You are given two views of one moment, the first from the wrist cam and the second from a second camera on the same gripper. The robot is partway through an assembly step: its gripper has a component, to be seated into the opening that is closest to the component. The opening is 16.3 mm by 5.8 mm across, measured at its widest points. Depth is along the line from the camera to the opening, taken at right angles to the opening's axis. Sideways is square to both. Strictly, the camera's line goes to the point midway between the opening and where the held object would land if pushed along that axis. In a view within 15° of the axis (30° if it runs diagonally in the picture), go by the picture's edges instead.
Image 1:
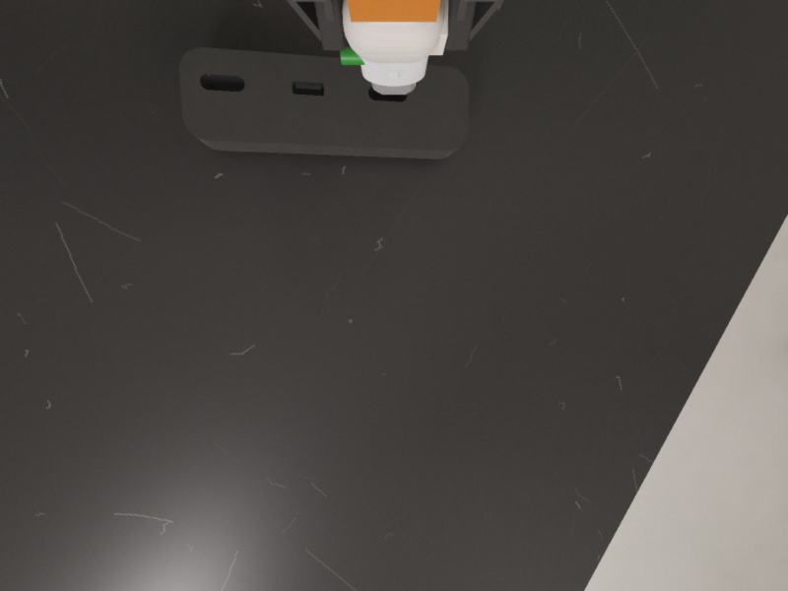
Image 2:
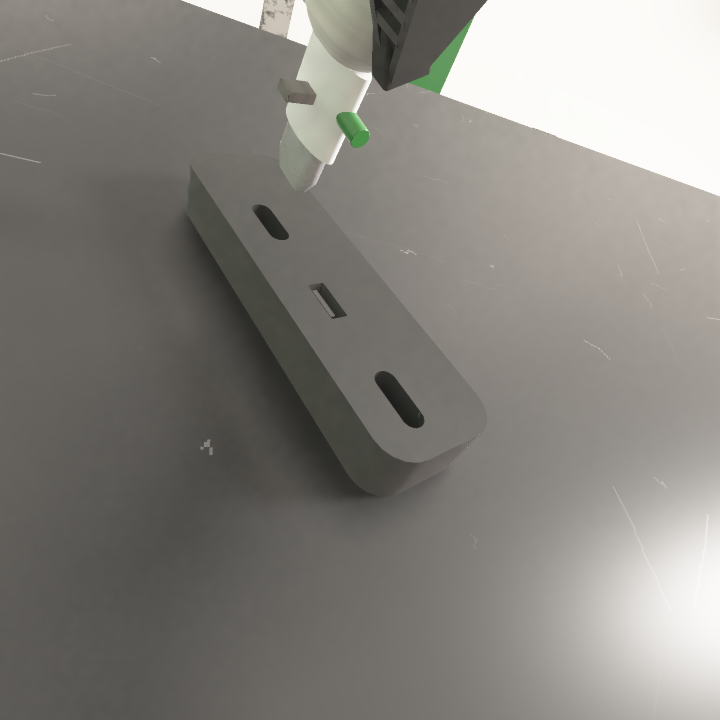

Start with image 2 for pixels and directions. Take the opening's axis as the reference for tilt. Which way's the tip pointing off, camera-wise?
Away from the camera.
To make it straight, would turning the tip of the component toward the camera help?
Yes
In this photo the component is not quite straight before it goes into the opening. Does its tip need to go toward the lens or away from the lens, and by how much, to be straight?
Toward the lens, 7°
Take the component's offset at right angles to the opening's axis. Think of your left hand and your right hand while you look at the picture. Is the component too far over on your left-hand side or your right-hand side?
It's too far over on the right-hand side.
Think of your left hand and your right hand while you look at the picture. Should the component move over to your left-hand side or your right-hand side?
It should move over to the left-hand side.
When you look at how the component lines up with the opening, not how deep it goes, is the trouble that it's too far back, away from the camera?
Yes
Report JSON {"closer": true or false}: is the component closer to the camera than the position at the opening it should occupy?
{"closer": false}
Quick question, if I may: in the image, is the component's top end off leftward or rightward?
It is off 5° rightward.
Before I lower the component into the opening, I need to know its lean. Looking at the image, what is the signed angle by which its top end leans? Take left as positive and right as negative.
-5°
